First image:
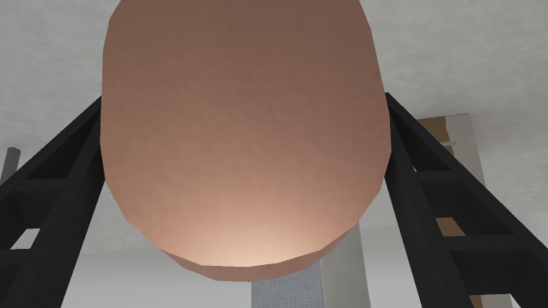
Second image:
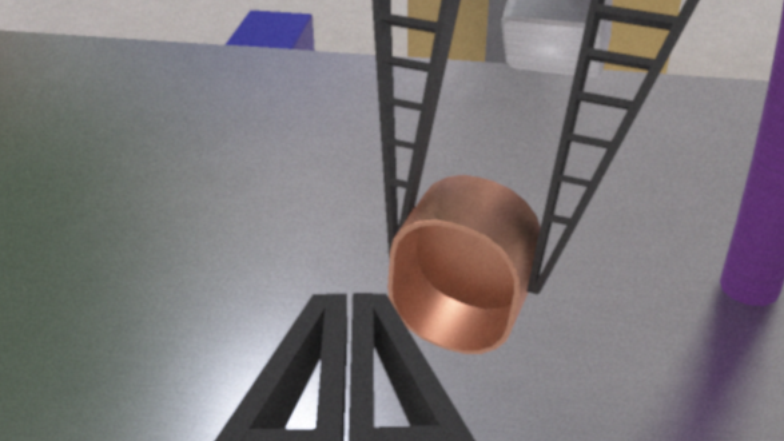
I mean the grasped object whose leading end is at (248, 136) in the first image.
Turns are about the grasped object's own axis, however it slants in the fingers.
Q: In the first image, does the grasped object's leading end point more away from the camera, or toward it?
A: away

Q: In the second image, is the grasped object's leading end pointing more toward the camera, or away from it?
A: toward

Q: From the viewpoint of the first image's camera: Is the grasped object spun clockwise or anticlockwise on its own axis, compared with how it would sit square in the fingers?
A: anticlockwise

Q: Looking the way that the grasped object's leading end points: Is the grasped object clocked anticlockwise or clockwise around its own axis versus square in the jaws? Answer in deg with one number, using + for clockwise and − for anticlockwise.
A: -5
